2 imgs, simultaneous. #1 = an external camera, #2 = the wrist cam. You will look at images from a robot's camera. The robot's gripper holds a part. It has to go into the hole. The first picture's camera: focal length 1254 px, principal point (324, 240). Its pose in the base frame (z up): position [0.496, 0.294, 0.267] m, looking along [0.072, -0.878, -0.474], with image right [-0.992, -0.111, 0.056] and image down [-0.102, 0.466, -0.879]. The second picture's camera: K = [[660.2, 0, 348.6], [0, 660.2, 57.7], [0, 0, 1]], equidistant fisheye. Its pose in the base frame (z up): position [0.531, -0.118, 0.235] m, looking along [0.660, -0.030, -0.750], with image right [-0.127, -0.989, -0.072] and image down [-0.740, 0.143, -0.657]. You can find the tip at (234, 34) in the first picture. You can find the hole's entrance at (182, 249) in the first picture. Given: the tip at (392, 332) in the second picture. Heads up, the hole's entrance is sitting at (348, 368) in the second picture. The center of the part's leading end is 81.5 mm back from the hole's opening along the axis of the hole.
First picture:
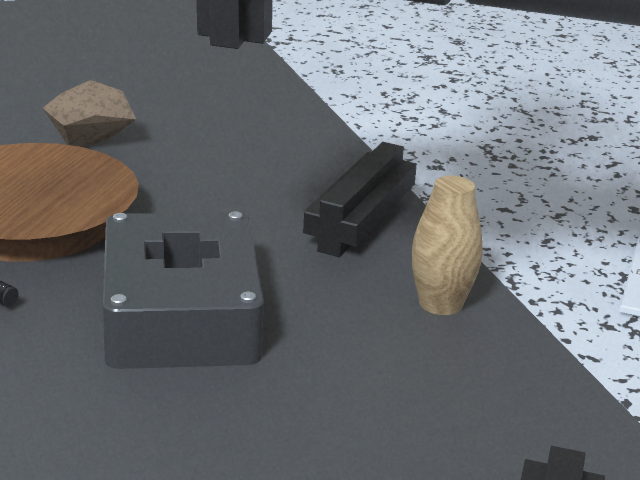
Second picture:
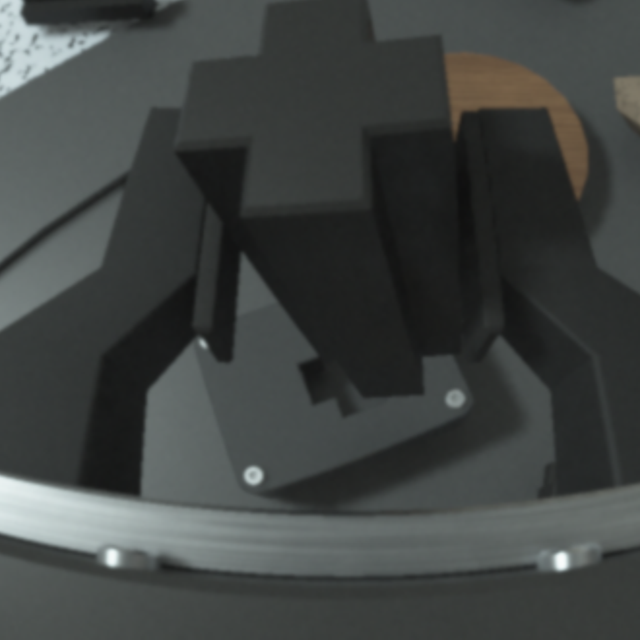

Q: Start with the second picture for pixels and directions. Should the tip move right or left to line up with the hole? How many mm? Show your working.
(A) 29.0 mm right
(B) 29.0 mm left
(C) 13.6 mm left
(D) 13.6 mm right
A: Tip at (392, 332), hole at (348, 368)
Gap along the axis ≈ 81.5 mm
Pushed straight in, it lands at (396, 413)
Its miss has a component of 46.7 px right
Scale that way ≈ 3.44 px/mm
Offset = 46.7 / 3.44 = 13.6 mm
Final answer: C

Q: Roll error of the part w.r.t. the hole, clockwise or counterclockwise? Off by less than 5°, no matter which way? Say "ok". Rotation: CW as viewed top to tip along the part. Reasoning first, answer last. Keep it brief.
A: Across its tip, its midline runs from (328, 335) to (457, 327)
Matched to the hole, that would run from (332, 357) to (451, 305)
So it's rolled about 21° clockwise
Final answer: Clockwise

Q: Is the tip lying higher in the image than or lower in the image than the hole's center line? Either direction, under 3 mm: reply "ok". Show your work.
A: Tip at (392, 332), hole at (348, 368)
Gap along the axis ≈ 81.5 mm
Pushed straight in, it lands at (396, 413)
Its miss has a component of 46.1 px down in the image
Scale that way ≈ 3.22 px/mm
Offset = 46.1 / 3.22 = 14.3 mm
Final answer: Lower

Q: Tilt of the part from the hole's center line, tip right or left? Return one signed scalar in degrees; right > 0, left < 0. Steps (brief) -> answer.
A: Tip at (392, 332)
50 mm back along its center line: (345, 197)
If it were straight, that would be at (385, 197)
The difference has a component of 39.6 px left
At about 9.04 px/mm, that's 39.6 / 9.04 = 4.4 mm
Its top leans asin(4.4 / 50) = 5° that way, so its tip points right
Final answer: 5
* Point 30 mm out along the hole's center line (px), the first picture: (182, 176)
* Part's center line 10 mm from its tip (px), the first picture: (234, 7)
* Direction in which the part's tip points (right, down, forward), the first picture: [-0.03, 0.84, 0.55]
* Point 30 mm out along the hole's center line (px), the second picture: (340, 340)
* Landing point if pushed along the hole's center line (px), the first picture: (230, 238)

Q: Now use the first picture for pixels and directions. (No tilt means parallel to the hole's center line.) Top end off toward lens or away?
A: toward

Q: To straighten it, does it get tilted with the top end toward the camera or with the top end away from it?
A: Top away
